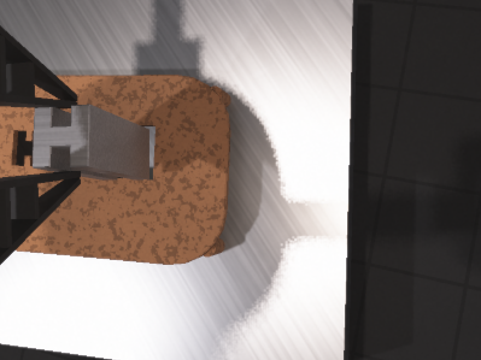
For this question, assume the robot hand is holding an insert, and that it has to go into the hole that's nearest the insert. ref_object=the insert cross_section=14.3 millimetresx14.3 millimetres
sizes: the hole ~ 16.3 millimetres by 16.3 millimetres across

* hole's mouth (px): (128, 151)

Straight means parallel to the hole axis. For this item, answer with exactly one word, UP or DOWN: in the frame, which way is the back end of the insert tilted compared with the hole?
UP

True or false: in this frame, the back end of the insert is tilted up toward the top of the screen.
True
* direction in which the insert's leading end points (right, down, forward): [0.33, 0.14, 0.93]

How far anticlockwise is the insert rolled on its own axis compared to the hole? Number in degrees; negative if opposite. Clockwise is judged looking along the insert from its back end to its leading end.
3

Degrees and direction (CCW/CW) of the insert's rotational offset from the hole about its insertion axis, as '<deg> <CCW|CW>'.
3 CCW

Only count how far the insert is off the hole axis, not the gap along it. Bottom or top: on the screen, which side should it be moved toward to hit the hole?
top

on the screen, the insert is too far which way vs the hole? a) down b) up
a
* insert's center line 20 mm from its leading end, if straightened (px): (99, 150)
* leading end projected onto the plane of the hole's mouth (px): (137, 157)
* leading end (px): (126, 155)
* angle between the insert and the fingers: 9 deg
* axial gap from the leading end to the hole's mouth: 10 mm

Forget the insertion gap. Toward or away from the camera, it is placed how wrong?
Too much toward the camera
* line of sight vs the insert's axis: 22 deg
